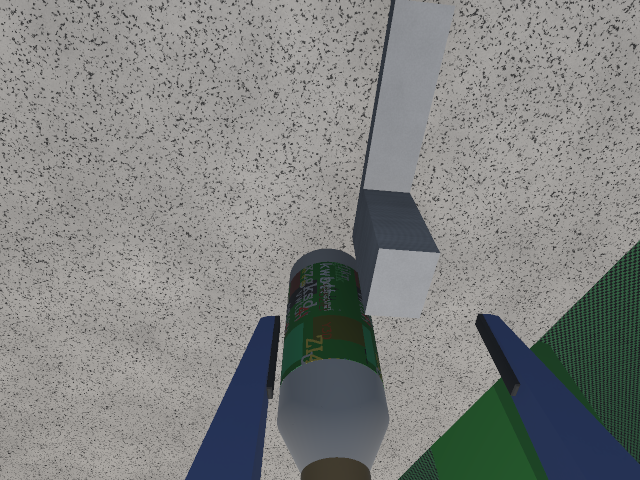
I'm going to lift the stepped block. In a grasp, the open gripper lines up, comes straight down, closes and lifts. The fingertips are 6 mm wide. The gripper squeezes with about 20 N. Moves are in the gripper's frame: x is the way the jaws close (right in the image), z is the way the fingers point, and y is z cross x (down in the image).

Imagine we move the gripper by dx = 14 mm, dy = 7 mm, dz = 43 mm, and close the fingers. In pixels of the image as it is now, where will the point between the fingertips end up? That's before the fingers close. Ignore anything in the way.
(393, 269)

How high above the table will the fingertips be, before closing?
50 mm

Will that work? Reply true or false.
true

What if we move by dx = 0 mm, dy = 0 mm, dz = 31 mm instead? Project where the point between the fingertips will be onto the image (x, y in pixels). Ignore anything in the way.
(369, 273)

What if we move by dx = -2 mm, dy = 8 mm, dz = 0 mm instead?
(372, 334)

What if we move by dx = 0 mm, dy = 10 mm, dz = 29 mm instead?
(367, 290)

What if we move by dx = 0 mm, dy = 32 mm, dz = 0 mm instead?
(372, 371)

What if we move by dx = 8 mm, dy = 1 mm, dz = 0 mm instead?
(396, 321)

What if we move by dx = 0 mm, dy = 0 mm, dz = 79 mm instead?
(358, 222)

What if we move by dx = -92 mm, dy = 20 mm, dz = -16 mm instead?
(145, 388)

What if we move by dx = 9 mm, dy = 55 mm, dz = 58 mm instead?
(372, 318)
